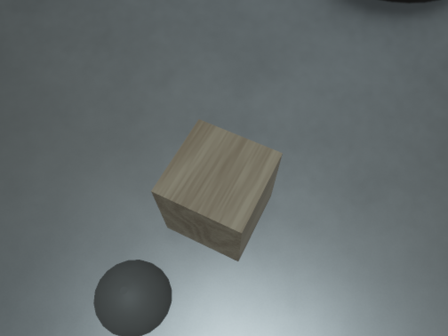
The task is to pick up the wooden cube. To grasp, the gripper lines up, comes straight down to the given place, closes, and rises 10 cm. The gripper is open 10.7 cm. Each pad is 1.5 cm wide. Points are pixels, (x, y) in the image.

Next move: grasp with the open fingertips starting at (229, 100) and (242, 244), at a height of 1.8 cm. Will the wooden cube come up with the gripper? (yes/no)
no
